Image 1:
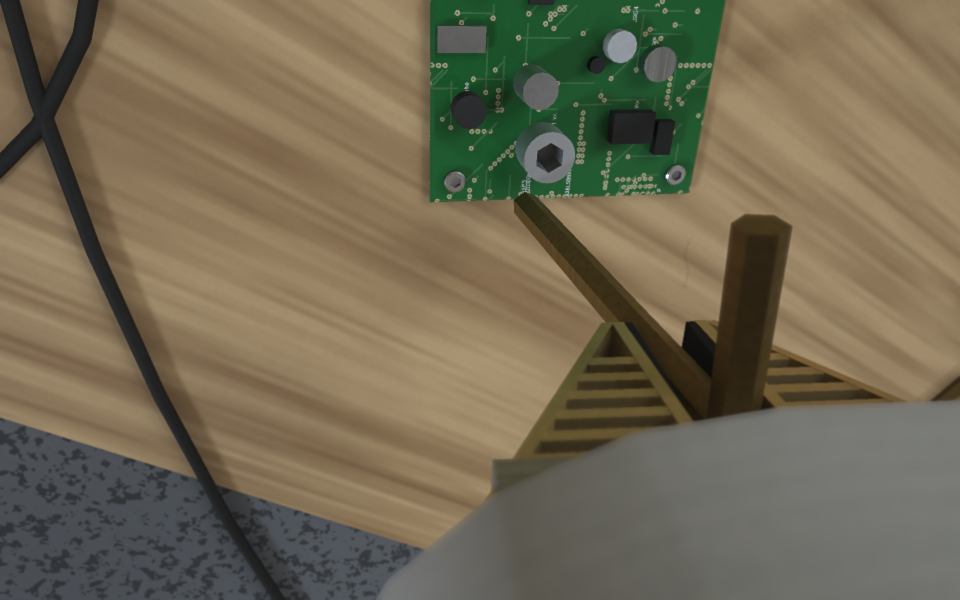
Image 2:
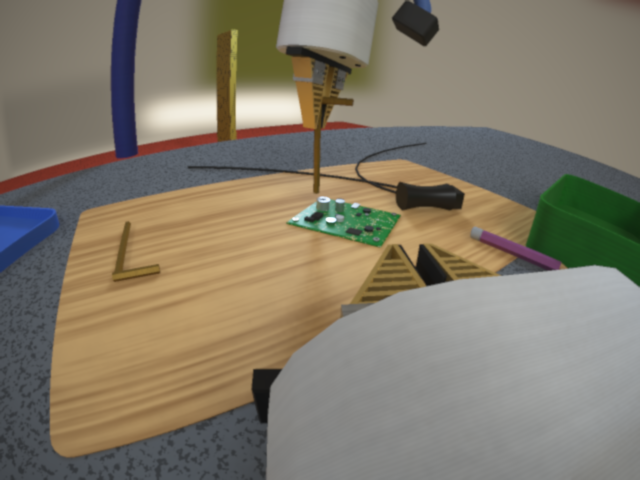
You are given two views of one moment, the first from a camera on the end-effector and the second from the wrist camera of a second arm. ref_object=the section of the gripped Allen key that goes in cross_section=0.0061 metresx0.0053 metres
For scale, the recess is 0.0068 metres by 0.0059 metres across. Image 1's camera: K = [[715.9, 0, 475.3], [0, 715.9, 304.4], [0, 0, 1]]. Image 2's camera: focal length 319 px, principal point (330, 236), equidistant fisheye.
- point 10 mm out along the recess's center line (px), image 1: (563, 173)
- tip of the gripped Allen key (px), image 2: (316, 192)
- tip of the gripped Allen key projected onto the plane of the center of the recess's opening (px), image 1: (521, 199)
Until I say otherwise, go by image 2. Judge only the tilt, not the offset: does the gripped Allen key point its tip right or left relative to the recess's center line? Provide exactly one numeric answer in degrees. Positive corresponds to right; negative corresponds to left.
+1
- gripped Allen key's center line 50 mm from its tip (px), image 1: (622, 312)
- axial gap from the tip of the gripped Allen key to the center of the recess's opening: 2.6 mm
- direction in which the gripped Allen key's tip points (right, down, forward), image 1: [-0.26, -0.47, 0.84]
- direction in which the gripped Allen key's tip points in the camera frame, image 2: [-0.03, 0.85, 0.52]
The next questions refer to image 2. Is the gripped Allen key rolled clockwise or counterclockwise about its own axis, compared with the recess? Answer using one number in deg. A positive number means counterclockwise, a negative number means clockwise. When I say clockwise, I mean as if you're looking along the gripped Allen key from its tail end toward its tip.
+6
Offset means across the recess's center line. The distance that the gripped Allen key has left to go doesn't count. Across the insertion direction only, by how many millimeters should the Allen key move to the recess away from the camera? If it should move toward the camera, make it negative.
-9.1 mm
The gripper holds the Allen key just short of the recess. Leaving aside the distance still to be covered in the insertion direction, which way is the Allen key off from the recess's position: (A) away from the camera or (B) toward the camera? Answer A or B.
A
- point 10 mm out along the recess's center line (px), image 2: (323, 188)
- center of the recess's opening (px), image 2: (323, 199)
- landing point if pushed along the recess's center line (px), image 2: (316, 195)
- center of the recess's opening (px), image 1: (549, 158)
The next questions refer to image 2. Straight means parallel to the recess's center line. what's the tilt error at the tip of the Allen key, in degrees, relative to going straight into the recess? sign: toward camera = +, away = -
-4°
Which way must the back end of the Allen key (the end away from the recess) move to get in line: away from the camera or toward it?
Away from the camera
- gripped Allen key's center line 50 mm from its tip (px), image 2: (317, 137)
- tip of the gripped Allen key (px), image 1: (524, 203)
